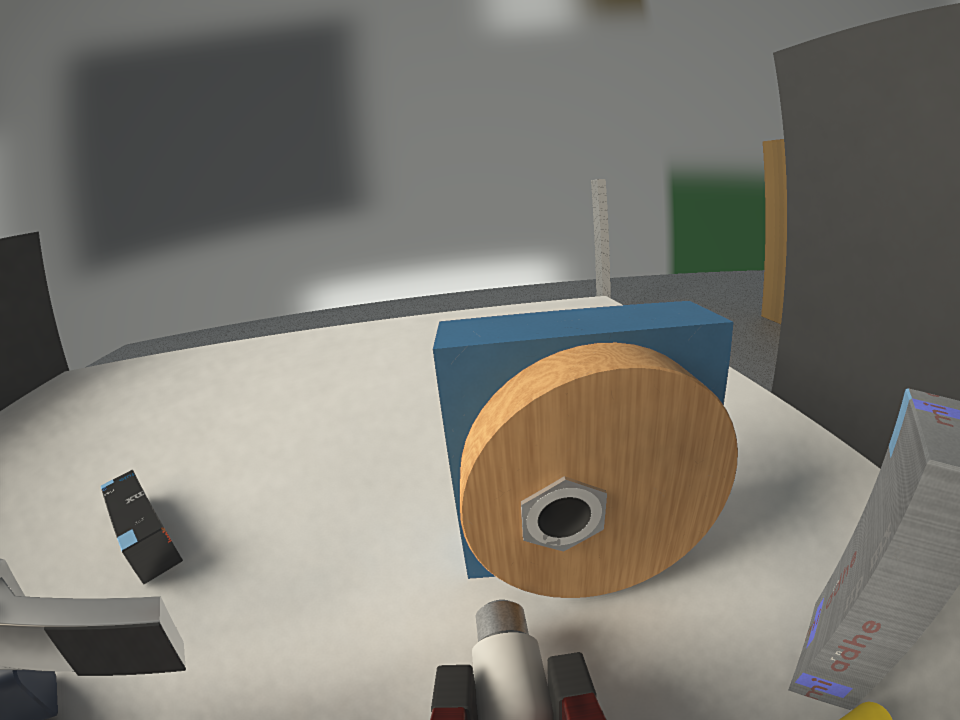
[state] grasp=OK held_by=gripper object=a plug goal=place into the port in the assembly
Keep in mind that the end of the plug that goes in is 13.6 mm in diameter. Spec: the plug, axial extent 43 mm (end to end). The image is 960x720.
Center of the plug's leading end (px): [499, 609]
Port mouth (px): [564, 518]
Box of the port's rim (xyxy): [537, 497, 591, 537]
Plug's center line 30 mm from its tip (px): [513, 701]
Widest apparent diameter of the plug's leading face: 34 px
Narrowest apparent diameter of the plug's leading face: 18 px
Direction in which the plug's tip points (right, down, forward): [-0.08, -0.35, 0.93]
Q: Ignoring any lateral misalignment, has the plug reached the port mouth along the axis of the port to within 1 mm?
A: No
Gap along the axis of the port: 7 mm
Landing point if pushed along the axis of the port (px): [497, 591]
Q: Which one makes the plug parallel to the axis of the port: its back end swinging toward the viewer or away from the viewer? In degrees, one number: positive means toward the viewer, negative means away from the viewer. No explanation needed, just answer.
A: 1
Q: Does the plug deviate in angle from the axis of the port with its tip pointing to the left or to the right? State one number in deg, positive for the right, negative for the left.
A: -3
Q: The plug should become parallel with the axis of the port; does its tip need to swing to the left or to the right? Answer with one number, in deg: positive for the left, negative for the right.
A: -3
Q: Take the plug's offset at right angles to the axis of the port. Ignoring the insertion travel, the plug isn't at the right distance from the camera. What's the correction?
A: Bring it closer to the camera.
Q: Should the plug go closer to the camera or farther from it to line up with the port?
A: Closer
